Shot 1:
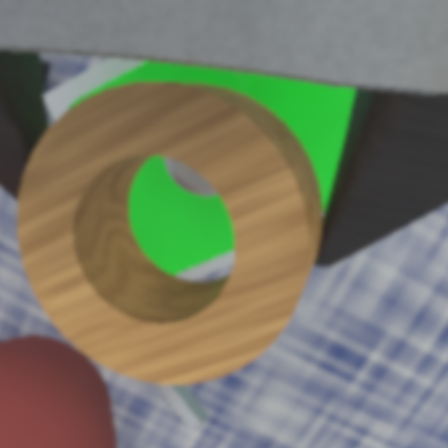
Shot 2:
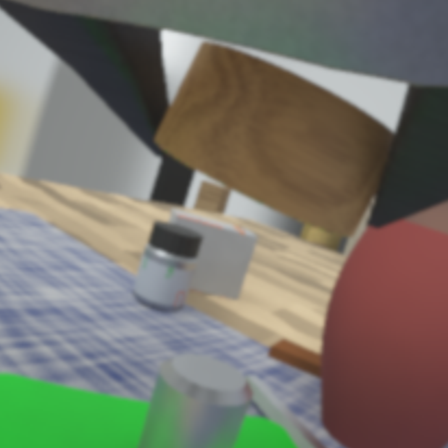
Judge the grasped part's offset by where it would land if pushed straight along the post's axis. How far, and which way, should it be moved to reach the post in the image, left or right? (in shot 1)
2.8 mm left
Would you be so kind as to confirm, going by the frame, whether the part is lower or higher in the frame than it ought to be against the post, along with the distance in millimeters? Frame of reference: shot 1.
Lower, 3.1 mm
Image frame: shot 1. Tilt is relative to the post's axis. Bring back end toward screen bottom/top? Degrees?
Toward screen bottom, 3.1°
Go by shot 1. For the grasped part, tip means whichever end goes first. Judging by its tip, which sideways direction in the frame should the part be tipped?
Left
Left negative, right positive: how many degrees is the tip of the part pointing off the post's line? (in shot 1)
8.9°
